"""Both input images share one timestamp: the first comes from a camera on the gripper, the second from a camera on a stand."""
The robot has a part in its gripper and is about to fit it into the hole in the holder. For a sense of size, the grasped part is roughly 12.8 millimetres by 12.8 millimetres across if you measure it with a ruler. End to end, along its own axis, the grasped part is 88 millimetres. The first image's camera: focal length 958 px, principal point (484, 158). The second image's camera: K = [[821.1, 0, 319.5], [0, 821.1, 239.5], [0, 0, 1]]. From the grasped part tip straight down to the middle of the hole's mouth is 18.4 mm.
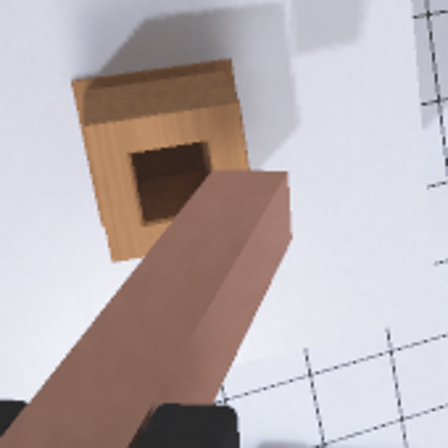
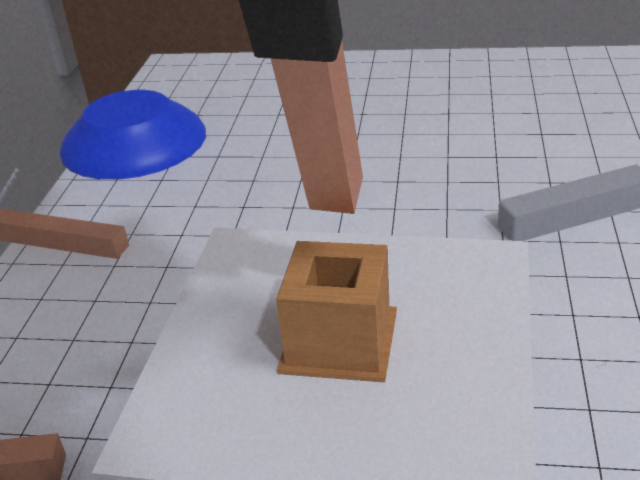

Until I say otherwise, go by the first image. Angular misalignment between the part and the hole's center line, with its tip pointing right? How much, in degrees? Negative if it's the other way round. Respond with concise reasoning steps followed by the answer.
Tip at (253, 204)
50 mm back along its center line: (155, 362)
If it were straight, that would be at (312, 340)
The difference has a component of 156.5 px left
At about 8.39 px/mm, that's 156.5 / 8.39 = 18.7 mm
Its tail end leans asin(18.7 / 50) = 22° that way, so its tip points right
Answer: 22
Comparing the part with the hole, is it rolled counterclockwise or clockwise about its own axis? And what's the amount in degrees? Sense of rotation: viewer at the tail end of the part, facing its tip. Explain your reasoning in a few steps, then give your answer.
Across its tip, its midline runs from (216, 204) to (290, 205)
Matched to the hole, that would run from (216, 206) to (290, 203)
So it's rolled about 4° clockwise
Answer: Clockwise, 4°
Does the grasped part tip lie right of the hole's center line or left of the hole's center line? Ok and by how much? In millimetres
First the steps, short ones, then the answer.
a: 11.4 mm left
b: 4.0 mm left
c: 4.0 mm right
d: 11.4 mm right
Tip at (253, 204), hole at (175, 182)
Gap along the axis ≈ 18.4 mm
Pushed straight in, it lands at (238, 171)
Its miss has a component of 63.1 px right
Scale that way ≈ 5.55 px/mm
Offset = 63.1 / 5.55 = 11.4 mm
Answer: d
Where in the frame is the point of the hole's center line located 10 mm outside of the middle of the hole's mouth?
(180, 200)
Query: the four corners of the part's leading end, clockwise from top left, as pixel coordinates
(213, 169), (288, 171), (292, 239), (219, 237)
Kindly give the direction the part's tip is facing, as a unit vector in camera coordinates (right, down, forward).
[0.01, -0.34, 0.94]
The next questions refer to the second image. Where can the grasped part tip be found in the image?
(336, 193)
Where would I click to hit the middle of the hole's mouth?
(333, 270)
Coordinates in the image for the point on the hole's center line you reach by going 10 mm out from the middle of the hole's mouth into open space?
(331, 241)
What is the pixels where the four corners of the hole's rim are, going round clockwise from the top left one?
(314, 254), (361, 256), (354, 286), (305, 283)
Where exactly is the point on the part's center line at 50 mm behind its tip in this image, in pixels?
(310, 66)
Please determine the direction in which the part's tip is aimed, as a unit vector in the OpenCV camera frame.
[0.14, 0.53, 0.83]
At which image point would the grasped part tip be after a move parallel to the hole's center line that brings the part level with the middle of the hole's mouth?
(340, 246)
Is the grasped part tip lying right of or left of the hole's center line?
Right
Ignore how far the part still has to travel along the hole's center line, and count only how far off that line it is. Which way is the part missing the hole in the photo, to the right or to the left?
It's missing it to the right.
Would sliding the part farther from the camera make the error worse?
Yes
